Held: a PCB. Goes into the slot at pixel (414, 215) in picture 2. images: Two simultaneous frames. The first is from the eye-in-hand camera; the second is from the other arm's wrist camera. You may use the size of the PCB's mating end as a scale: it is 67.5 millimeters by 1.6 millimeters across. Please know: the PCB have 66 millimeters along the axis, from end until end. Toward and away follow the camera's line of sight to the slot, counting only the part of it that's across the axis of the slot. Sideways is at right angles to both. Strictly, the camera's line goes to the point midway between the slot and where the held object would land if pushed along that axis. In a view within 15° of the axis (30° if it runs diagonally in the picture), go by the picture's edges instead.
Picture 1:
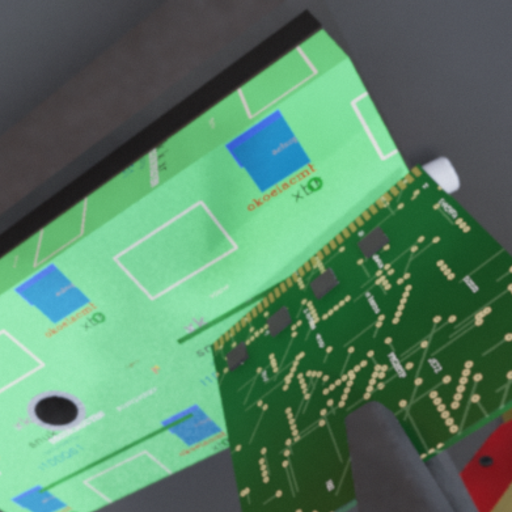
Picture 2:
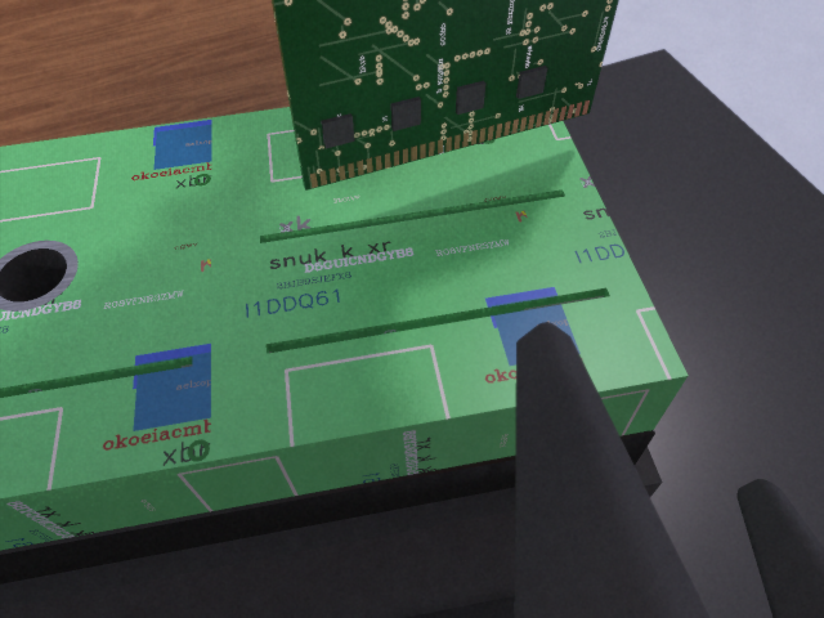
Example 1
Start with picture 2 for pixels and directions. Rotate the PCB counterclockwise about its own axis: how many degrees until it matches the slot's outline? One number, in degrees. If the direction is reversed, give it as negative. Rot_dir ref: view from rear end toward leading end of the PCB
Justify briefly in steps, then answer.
Across its leading end, its midline runs from (310, 187) to (582, 113)
Matched to the slot, that would run from (304, 165) to (596, 132)
So it's rolled about 12° counterclockwise
Final answer: -12
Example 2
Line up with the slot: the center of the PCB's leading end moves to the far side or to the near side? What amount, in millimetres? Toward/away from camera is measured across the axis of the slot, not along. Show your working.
Picture 2: leading end at (454, 148), slot at (414, 215)
Picture 1: leading end at (306, 264), slot at (279, 285)
Let g be the gap along the axis, d the offset away from picture 2's camera, and s the offset to the right in picture 2
s ≈ 8.6 mm
In picture 2 it looks 14.2 mm out along the axis: 0.69 g + 0.72 d - 0.03 s = 14.2
In picture 1 it looks -3.0 mm out along the axis: 0.61 g - 0.79 d - 0.06 s = -3.0
Solving: g = 9.8 mm, d = 10.7 mm
Final answer: Near side, 10.7 mm
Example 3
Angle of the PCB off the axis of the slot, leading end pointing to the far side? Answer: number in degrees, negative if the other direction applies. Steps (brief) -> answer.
Leading end at (454, 148)
30 mm back along its center line: (463, 14)
If it were straight, that would be at (457, 17)
The difference has a component of 3.4 px to the far side
At about 3.07 px/mm, that's 3.4 / 3.07 = 1.1 mm
Its rear end leans asin(1.1 / 30) = 2° that way, so its leading end points to the near side
Final answer: -2
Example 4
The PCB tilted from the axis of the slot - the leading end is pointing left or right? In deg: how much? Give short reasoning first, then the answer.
Leading end at (454, 148)
30 mm back along its center line: (463, 14)
If it were straight, that would be at (457, 17)
The difference has a component of 5.4 px right
At about 5.57 px/mm, that's 5.4 / 5.57 = 1.0 mm
Its rear end leans asin(1.0 / 30) = 2° that way, so its leading end points left
Final answer: Left, 2°
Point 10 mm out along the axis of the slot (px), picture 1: (286, 307)
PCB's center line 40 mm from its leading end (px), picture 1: (355, 368)
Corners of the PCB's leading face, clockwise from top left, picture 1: (213, 341), (413, 167), (417, 171), (217, 344)
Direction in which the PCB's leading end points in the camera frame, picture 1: [-0.03, -0.58, 0.81]
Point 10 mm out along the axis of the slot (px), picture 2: (413, 182)
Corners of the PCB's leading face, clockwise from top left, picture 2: (309, 184), (580, 111), (584, 115), (311, 189)
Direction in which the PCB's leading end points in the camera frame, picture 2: [0.00, 0.61, 0.79]
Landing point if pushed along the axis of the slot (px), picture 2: (453, 181)
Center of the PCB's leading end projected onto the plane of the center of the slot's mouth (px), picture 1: (298, 243)
